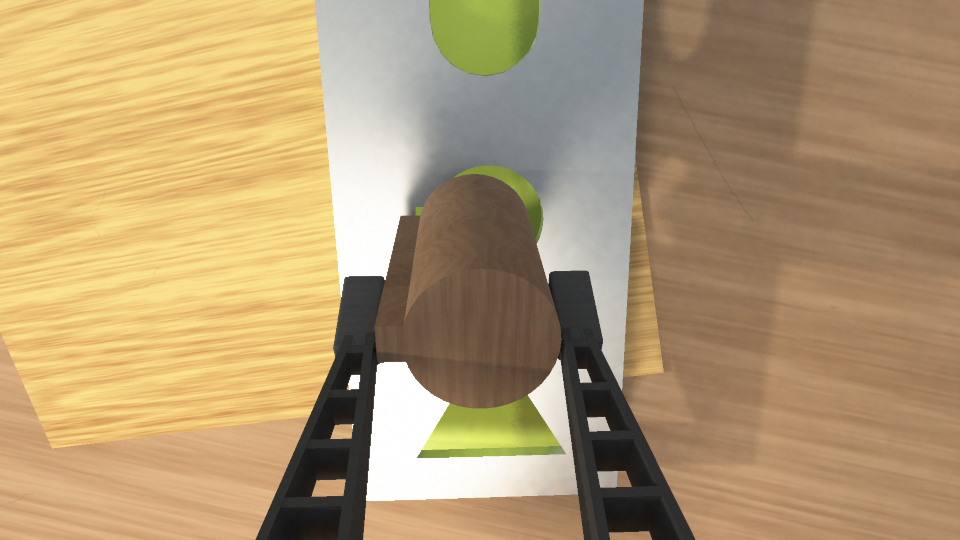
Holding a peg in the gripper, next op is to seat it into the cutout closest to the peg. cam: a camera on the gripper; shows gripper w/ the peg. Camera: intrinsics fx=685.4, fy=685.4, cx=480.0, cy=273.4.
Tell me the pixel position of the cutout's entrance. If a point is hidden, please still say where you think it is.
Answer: (488, 220)

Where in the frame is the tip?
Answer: (474, 227)

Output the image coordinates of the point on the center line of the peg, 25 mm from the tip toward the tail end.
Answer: (476, 258)

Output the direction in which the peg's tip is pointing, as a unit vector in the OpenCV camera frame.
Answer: [-0.03, -0.40, 0.91]

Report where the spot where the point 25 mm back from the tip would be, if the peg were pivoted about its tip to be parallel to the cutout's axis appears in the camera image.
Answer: (475, 251)

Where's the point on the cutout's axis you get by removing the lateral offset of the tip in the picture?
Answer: (488, 225)

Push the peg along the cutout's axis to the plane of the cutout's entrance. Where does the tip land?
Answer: (473, 223)

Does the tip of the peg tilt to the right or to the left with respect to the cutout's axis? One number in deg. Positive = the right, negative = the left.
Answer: -0.2

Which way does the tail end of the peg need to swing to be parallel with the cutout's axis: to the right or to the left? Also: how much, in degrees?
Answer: 0.2° left

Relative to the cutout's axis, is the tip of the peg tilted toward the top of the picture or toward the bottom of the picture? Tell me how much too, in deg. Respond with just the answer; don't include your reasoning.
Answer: 4.9° up

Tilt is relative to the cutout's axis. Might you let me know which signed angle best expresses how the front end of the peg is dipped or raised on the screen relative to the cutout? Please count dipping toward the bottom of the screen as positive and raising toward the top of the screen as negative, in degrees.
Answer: -4.9°

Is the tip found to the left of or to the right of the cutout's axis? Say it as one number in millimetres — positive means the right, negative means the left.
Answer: -4.5

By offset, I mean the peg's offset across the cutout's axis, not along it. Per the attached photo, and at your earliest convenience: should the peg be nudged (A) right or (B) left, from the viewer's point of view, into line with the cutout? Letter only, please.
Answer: A

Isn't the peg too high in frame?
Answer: No

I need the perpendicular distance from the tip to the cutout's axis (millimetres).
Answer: 4.6
